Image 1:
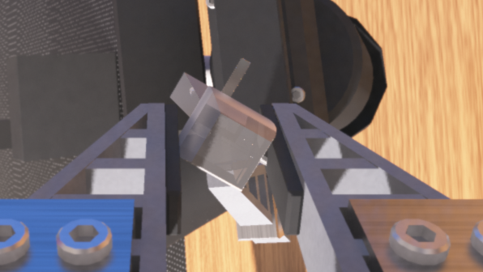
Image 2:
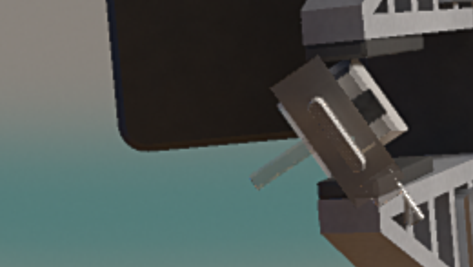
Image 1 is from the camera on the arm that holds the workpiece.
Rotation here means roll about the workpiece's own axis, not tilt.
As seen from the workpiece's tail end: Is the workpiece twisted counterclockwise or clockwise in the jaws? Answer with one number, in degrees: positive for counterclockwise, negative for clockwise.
-30
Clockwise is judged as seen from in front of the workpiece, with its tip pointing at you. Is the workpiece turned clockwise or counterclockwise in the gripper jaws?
Counterclockwise
